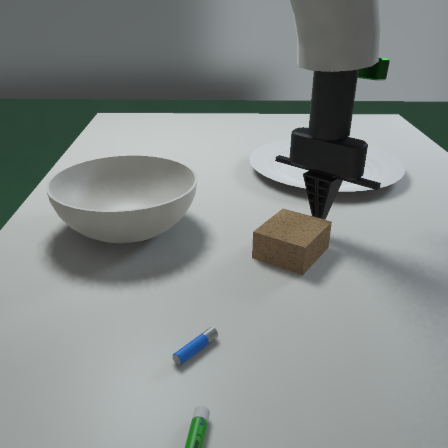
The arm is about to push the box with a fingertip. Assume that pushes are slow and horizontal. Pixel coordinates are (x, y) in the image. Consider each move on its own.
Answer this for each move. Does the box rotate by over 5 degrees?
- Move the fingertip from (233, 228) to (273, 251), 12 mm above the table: Yes
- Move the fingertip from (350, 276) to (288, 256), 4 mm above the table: Yes
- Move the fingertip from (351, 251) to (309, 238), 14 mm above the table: Yes
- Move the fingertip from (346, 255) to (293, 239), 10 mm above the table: Yes
